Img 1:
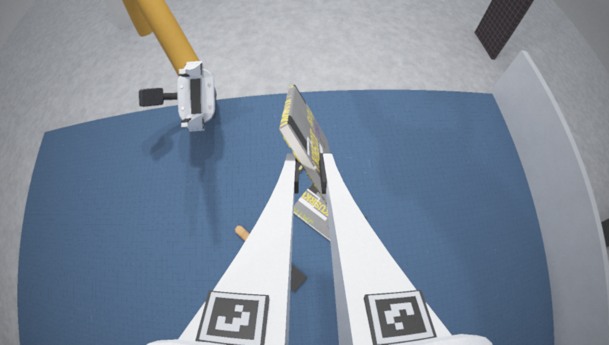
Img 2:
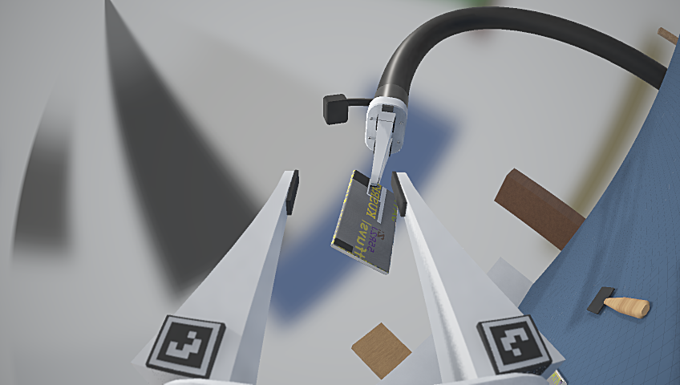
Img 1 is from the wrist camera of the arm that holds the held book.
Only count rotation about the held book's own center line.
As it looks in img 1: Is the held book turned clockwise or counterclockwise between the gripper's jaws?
counterclockwise
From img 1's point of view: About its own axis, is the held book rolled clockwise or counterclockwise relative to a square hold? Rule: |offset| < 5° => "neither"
counterclockwise
